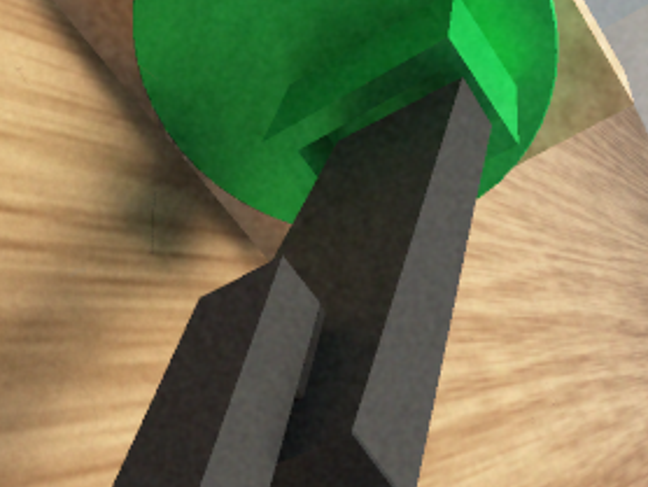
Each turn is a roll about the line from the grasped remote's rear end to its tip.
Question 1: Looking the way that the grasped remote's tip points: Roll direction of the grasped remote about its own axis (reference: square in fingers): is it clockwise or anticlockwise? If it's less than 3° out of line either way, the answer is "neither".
neither
